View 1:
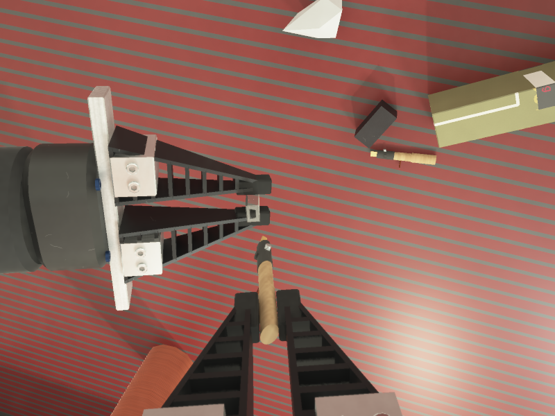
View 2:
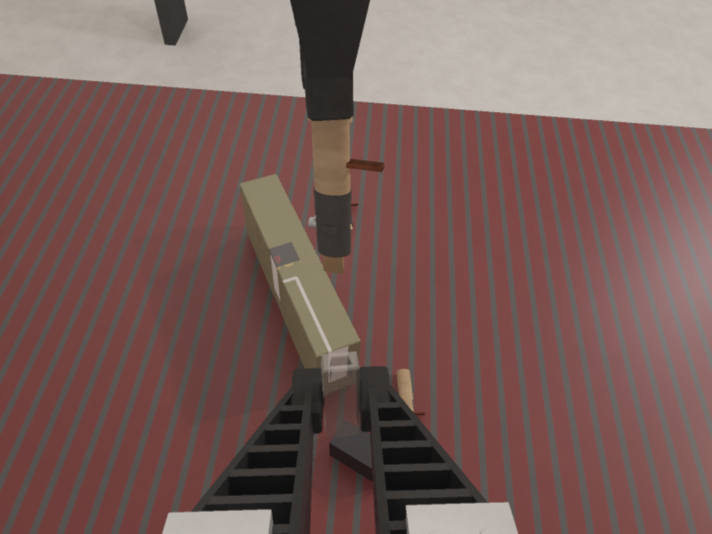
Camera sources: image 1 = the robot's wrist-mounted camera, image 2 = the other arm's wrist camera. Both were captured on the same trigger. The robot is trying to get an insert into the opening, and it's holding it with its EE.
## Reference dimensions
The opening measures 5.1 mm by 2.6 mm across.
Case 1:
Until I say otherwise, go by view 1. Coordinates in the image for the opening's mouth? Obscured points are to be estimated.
(252,214)

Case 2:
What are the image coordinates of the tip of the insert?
(263,240)

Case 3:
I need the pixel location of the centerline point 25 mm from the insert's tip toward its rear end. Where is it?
(265,278)

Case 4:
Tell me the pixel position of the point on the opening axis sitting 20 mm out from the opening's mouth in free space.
(252,237)

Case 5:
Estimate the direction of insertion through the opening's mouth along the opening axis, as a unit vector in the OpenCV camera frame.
[-0.04, -0.46, 0.89]

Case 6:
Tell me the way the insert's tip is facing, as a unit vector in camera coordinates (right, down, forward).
[-0.06, -0.46, 0.89]

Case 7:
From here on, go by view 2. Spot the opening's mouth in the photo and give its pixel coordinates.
(340,360)

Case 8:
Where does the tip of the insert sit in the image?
(334,270)

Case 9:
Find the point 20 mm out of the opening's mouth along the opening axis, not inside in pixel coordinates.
(338,293)

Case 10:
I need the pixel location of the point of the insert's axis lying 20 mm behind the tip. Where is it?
(332,185)

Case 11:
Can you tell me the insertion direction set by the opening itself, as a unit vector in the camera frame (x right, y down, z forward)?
[0.01, 0.80, 0.60]

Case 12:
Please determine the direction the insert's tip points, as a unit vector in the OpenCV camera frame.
[0.01, 0.81, 0.58]

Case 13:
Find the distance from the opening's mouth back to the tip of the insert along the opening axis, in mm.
22.9

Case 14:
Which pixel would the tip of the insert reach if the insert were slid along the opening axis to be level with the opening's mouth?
(337,347)

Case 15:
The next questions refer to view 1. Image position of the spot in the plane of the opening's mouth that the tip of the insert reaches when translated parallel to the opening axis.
(262,213)

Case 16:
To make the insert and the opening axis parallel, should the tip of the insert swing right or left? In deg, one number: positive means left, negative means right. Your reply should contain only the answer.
-1

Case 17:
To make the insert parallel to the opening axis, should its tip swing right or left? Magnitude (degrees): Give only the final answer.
1 deg right

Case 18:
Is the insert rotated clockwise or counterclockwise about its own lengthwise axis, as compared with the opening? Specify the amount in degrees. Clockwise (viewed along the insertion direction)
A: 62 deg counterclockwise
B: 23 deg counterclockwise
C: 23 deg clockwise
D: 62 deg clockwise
C

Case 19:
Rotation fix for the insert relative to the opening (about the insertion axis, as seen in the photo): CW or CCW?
CCW

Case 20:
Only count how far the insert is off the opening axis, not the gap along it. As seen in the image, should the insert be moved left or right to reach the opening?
Left

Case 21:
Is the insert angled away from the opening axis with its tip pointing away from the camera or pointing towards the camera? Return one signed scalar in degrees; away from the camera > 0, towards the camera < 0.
0
